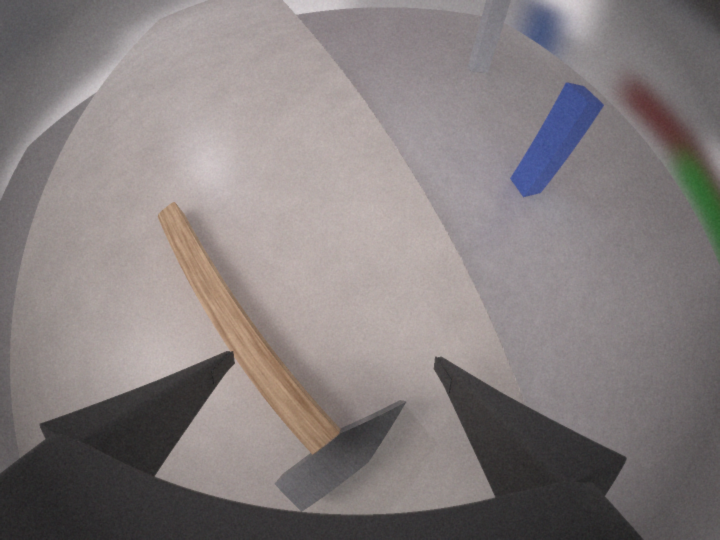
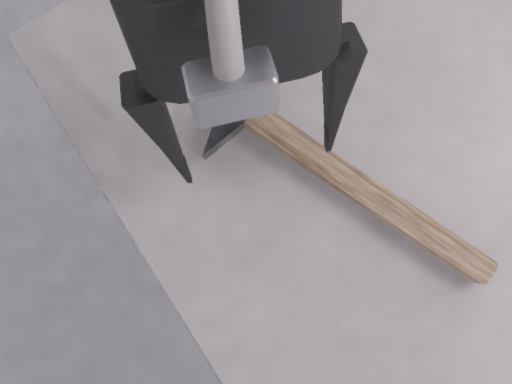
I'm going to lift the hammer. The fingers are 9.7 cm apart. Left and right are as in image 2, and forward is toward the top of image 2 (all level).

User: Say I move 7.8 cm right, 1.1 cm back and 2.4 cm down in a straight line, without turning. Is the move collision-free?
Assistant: Yes.
